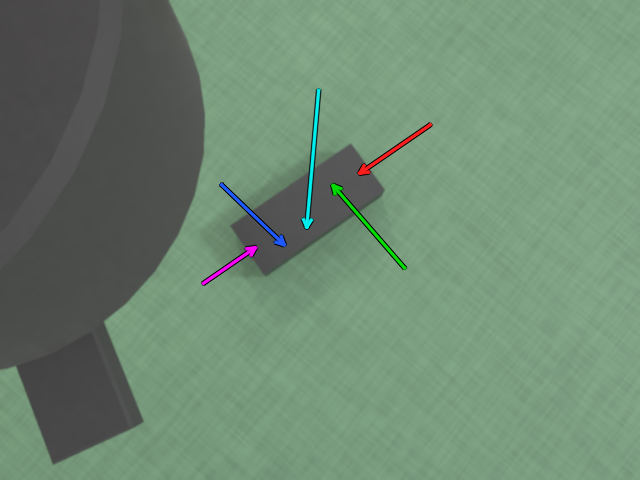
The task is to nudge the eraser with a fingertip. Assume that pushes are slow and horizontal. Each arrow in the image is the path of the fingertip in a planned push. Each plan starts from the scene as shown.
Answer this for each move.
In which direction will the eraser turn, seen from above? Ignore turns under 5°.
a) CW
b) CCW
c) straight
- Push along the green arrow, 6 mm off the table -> b
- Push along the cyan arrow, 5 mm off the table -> a
